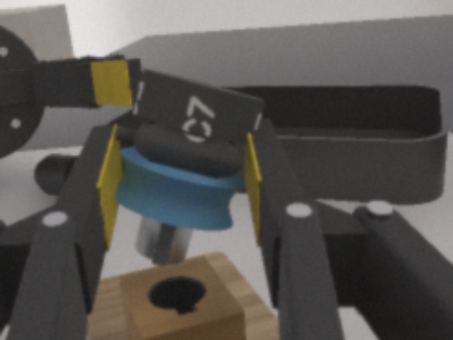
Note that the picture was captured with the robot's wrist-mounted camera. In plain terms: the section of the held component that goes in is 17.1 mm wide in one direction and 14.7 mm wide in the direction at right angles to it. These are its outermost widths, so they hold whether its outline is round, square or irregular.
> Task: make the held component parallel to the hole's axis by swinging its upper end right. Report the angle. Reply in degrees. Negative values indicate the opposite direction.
-21

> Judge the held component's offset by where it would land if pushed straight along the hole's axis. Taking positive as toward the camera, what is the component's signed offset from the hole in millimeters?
-5.3 mm

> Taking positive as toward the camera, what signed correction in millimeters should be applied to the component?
+5.3 mm

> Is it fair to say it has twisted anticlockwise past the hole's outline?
No

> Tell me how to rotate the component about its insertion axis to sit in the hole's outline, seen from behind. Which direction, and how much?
Counterclockwise, 19 degrees

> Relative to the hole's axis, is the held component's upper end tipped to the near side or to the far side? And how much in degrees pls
Far side, 7 degrees

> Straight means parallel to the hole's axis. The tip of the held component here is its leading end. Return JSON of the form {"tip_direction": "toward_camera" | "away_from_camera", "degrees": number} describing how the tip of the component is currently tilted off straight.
{"tip_direction": "toward_camera", "degrees": 7}

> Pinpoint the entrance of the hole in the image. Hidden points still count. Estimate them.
[176, 292]

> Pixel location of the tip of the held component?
[159, 253]

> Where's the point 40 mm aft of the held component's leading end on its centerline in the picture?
[196, 113]

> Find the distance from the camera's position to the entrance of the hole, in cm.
15.4 cm

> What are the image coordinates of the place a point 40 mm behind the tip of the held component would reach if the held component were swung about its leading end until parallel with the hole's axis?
[142, 113]

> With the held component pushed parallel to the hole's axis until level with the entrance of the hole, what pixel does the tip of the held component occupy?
[163, 283]
